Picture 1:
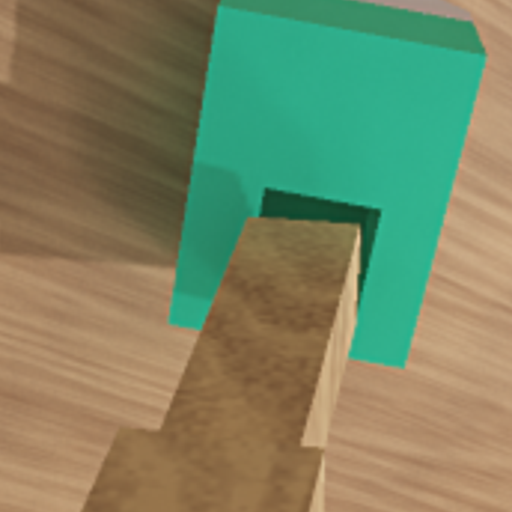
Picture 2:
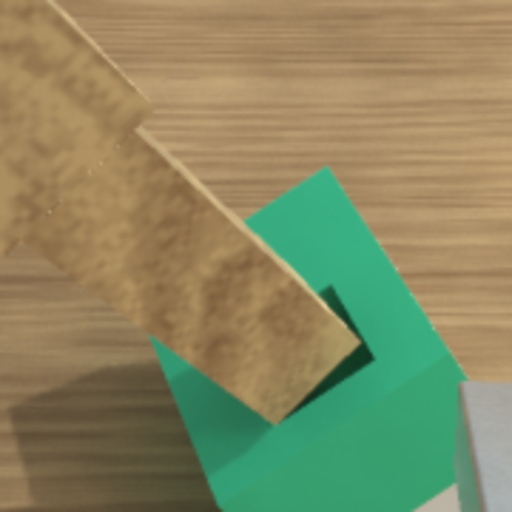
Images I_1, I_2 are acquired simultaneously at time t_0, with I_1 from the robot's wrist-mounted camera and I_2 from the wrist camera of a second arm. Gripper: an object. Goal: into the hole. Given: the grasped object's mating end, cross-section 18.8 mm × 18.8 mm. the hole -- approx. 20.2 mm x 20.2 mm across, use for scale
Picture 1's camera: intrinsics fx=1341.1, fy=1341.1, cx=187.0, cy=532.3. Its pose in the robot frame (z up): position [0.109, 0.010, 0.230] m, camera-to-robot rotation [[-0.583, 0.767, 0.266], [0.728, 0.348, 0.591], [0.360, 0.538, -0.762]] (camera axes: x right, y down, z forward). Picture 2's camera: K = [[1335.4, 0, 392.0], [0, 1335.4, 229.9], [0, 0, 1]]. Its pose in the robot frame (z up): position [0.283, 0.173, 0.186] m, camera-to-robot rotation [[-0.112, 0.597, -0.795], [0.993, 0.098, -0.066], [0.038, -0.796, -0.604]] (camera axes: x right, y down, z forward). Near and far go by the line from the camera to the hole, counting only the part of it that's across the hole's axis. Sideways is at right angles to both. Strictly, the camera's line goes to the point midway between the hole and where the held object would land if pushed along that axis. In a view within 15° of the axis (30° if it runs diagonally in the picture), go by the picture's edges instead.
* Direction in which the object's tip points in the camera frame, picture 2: [0.40, 0.46, 0.80]
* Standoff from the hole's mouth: 0.005 m
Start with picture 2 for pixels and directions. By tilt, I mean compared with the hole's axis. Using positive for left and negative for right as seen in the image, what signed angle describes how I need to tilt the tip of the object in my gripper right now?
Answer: 7°
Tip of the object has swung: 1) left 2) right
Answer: 2
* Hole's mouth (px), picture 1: (311, 255)
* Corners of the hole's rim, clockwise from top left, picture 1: (264, 187), (382, 209), (355, 319), (243, 298)
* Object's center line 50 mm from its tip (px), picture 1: (248, 439)
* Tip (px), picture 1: (302, 271)
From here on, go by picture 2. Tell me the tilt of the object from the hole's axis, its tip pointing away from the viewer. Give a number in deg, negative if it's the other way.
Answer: 9
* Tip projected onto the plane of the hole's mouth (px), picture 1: (303, 262)
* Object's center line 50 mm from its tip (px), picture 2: (112, 201)
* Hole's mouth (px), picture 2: (301, 354)
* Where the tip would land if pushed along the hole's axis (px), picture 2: (299, 363)
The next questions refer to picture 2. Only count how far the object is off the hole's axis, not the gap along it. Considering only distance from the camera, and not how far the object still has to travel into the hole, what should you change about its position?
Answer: Move it farther from the camera
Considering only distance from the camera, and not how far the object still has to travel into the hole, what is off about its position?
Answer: It is too close to the camera
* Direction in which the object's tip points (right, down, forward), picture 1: [0.22, -0.62, 0.75]
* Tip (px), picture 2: (286, 347)
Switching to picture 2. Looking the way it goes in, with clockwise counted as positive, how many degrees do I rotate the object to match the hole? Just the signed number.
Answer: +9
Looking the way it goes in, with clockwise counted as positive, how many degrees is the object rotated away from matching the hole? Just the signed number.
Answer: -9
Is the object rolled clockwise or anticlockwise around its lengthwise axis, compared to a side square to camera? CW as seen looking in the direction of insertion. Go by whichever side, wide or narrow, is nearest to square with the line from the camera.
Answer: Clockwise
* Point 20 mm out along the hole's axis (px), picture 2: (245, 283)
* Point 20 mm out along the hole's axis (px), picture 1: (307, 296)
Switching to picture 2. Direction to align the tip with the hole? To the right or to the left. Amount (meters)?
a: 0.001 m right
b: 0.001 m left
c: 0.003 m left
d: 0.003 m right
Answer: a
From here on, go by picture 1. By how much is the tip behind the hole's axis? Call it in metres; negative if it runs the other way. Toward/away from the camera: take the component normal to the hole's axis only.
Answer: 0.001
